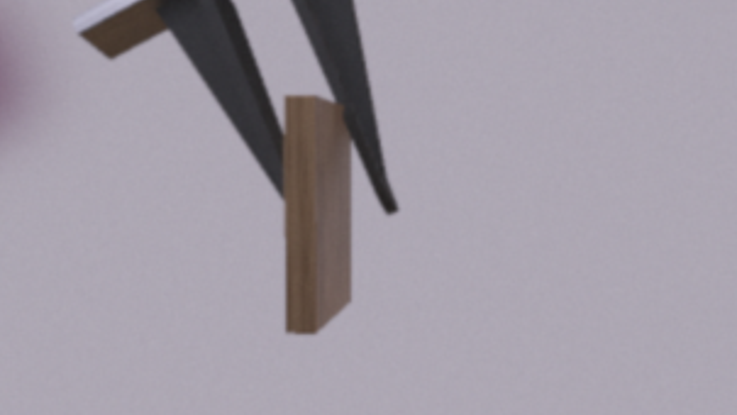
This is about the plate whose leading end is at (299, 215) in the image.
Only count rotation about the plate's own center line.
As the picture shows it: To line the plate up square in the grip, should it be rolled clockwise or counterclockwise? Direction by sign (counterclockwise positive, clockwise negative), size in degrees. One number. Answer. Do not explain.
25
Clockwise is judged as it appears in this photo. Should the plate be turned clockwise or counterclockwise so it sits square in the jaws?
Counterclockwise
